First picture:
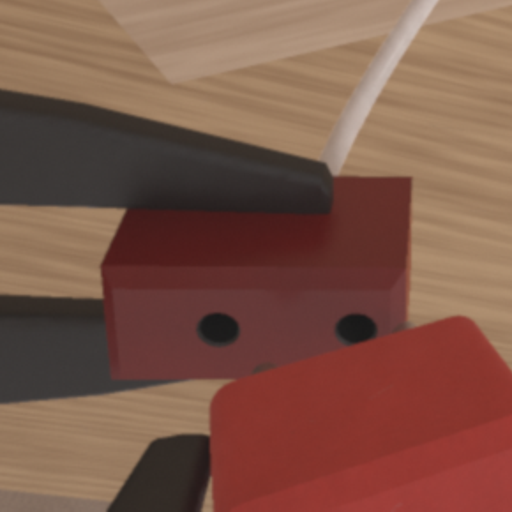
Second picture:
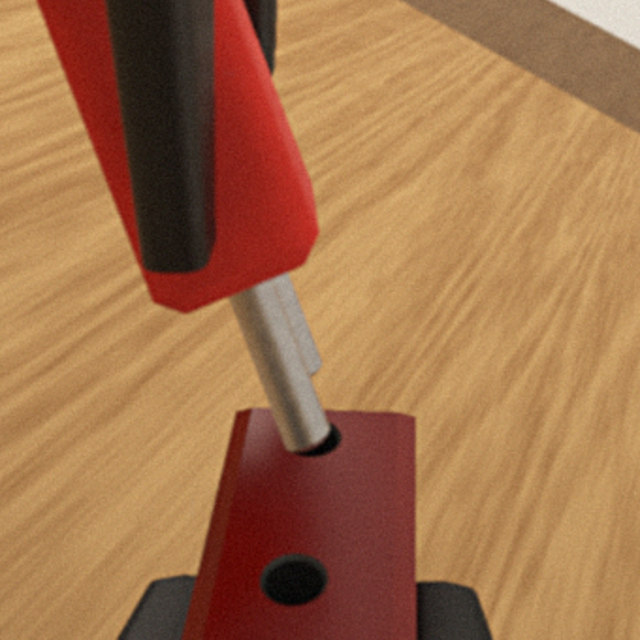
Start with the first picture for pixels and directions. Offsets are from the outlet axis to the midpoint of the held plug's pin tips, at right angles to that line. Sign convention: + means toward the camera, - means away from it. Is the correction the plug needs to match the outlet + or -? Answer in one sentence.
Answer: The correction is -.
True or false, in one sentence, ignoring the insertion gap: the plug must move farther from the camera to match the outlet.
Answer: True, it must move farther from the camera.
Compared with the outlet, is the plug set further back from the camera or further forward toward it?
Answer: Further forward
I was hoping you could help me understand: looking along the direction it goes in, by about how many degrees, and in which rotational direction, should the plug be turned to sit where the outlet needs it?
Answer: 9.2° clockwise
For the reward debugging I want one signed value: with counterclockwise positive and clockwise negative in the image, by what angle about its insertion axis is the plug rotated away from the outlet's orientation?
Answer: 9.2°
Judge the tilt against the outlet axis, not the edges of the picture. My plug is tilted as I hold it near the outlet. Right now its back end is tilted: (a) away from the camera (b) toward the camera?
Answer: b
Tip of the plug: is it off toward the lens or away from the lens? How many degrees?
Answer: Away from the lens, 25.6°
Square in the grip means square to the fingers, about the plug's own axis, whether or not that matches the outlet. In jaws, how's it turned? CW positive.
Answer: -12.0°
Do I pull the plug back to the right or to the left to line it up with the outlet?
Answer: left
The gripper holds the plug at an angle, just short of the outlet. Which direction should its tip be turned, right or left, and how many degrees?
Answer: Right, 9.4 degrees
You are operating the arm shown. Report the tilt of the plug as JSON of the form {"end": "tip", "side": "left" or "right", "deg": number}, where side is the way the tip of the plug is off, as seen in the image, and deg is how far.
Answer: {"end": "tip", "side": "left", "deg": 9.4}
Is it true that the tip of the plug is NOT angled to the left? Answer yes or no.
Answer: no
